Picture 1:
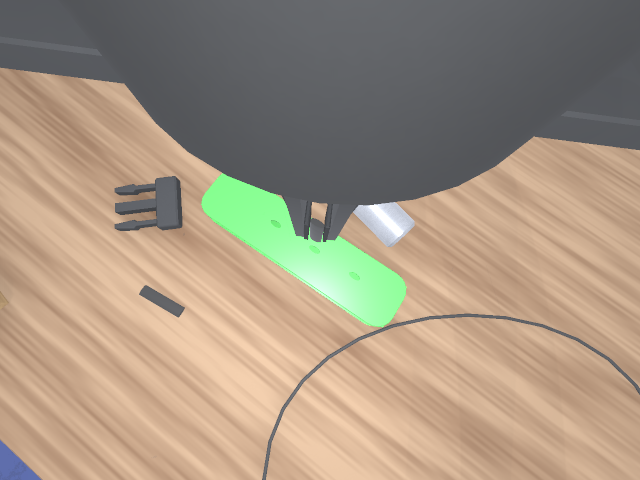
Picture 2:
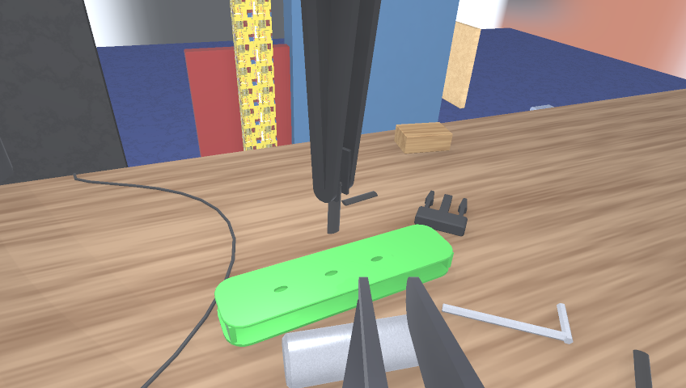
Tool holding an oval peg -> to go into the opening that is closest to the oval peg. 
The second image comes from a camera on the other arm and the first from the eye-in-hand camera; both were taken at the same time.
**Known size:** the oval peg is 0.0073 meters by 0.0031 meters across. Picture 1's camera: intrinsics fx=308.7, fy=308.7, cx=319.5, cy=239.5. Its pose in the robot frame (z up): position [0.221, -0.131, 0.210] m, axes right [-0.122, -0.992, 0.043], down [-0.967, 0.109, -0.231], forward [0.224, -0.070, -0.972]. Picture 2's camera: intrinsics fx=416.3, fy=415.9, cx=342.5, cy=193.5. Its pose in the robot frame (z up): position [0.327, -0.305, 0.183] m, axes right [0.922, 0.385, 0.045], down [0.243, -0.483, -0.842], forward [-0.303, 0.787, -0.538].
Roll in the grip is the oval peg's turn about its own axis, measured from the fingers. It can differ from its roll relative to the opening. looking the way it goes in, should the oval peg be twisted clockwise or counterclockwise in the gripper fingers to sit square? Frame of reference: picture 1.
counterclockwise
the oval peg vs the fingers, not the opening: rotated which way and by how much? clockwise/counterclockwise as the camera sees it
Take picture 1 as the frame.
clockwise, 24°
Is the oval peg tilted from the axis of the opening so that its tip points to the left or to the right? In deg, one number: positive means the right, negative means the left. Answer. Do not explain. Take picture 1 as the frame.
0
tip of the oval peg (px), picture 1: (315, 238)
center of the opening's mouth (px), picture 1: (314, 249)
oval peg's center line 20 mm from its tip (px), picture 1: (316, 228)
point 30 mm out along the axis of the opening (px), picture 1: (316, 238)
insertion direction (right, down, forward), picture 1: [-0.04, 0.23, 0.97]
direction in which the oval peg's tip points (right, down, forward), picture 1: [-0.04, 0.23, 0.97]
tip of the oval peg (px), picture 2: (333, 231)
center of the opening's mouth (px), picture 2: (331, 273)
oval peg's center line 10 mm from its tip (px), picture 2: (333, 216)
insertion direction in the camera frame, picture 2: [-0.04, 0.84, 0.54]
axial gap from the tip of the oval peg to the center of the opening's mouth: 29.9 mm
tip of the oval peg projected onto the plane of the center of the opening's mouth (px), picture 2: (331, 272)
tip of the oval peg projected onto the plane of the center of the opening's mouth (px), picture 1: (314, 249)
